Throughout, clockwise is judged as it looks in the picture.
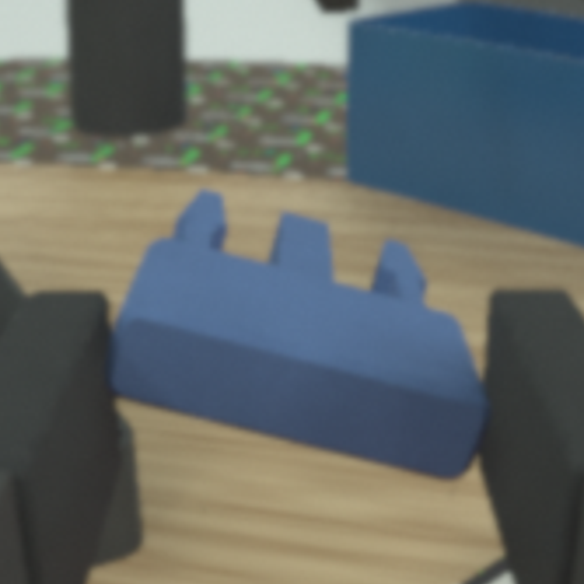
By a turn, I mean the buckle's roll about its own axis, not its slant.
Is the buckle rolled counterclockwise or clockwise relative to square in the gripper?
clockwise

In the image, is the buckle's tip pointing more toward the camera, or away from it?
away

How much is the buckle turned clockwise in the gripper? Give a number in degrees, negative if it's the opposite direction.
16
